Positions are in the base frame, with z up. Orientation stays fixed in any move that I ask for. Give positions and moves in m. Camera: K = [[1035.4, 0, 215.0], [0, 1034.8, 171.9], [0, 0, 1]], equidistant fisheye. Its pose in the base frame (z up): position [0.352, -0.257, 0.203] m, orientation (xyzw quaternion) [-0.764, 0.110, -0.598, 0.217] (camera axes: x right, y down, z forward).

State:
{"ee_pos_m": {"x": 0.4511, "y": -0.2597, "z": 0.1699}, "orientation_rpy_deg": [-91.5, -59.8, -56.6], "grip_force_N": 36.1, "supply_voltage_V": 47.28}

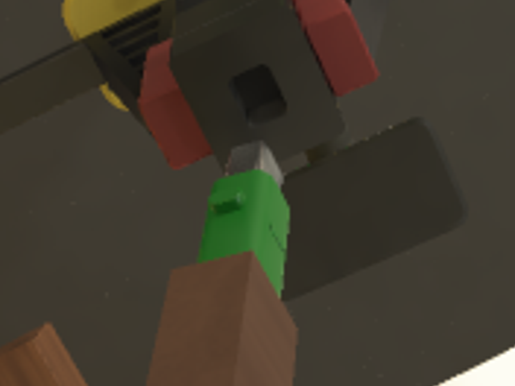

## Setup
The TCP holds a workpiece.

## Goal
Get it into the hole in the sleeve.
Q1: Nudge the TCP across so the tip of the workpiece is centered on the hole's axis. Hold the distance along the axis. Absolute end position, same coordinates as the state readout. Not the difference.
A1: {"x": 0.4480, "y": -0.2547, "z": 0.1739}
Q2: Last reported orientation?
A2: [-91.5, -59.8, -56.6]
